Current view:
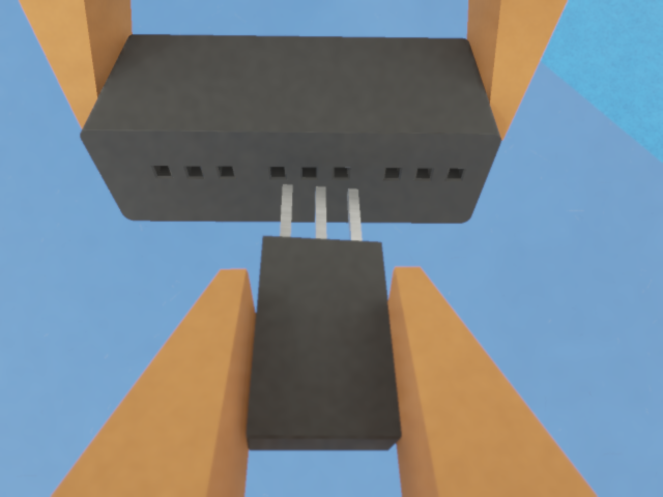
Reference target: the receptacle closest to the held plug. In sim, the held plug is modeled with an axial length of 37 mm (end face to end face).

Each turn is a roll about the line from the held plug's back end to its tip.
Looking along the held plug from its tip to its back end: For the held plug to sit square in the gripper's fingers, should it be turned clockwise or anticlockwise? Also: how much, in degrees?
6° clockwise

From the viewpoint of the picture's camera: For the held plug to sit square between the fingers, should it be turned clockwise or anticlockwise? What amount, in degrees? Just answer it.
6° anticlockwise

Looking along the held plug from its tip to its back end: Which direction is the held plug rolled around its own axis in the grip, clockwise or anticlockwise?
anticlockwise

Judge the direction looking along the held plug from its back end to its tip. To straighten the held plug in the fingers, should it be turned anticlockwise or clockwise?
anticlockwise
